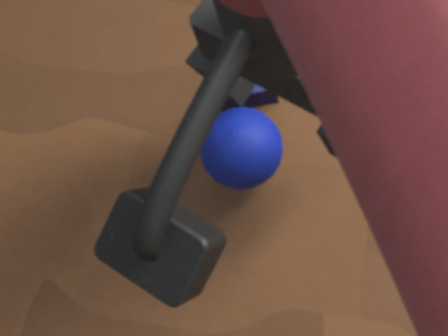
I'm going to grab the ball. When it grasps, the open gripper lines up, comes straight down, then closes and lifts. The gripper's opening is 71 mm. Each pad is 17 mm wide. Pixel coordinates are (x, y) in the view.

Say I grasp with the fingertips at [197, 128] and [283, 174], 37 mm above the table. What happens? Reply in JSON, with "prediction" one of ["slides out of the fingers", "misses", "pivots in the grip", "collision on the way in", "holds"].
{"prediction": "holds"}
